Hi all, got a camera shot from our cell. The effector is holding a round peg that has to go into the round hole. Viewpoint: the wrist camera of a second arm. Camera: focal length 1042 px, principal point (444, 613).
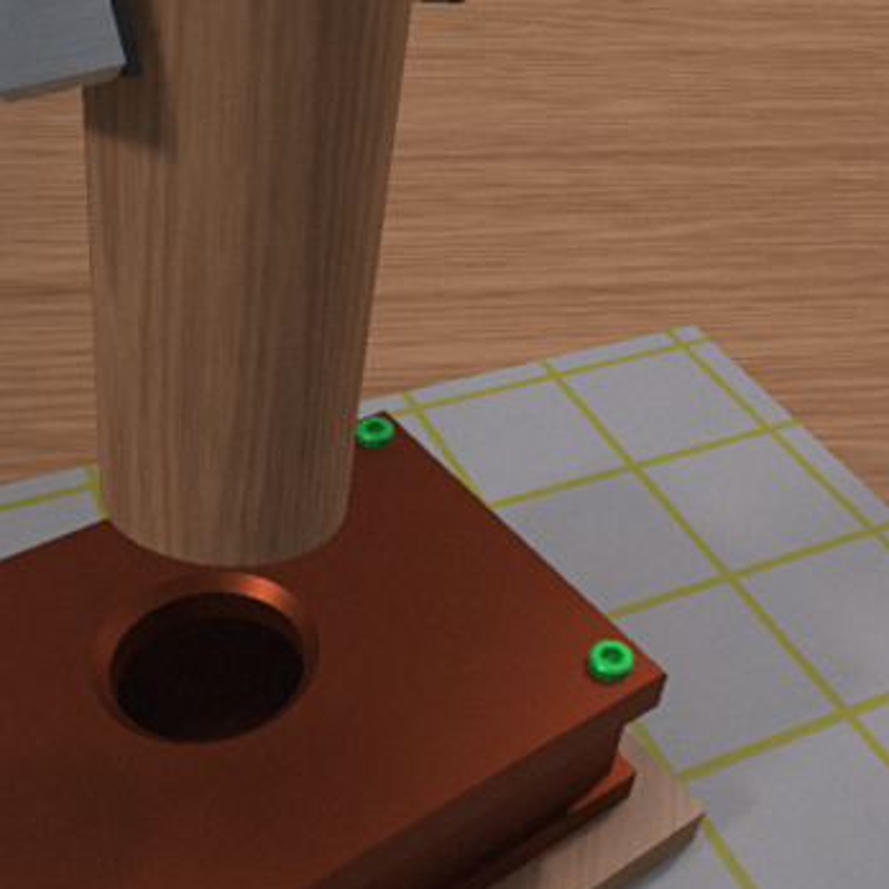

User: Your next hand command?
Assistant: Tilt the round peg's top 9° left and 7° closer to the camera, pivoting on its tip. Move the round peg 5.2 mm left and 9.0 mm farther from the camera. Then guide it straight in.

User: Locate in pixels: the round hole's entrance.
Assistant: (206, 652)

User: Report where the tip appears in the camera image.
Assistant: (226, 493)

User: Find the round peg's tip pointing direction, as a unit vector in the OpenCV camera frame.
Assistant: [-0.17, 0.77, 0.62]

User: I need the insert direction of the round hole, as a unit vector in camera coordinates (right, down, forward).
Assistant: [-0.04, 0.67, 0.74]

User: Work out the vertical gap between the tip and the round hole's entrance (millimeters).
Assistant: 34.3

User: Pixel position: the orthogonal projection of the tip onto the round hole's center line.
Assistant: (165, 446)
